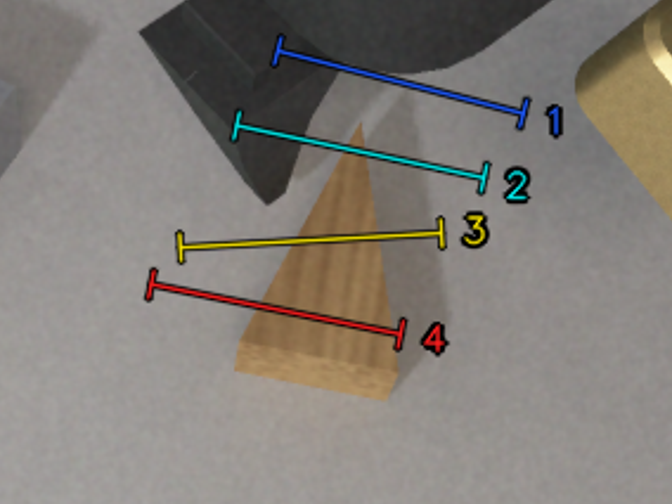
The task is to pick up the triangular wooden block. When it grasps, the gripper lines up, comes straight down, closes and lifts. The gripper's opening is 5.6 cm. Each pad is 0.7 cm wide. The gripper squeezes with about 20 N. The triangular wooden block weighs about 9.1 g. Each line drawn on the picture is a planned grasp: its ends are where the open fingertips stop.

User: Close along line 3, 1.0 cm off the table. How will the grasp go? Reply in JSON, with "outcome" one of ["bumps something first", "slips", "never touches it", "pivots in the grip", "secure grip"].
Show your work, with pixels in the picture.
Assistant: Open fingertips: (180, 247) and (441, 233)
Way in: clear.
The fingers overlap it by 0.6 cm from their tips.
Width at the pads: 1.7 cm
Once gripped, the pads press on it about 15° from head-on.
Weight: about 9.1 g
Center of mass: (328, 290), 1.1 cm horizontally from the middle of where it's gripped
The pads can hold that.
Answer: {"outcome": "secure grip"}
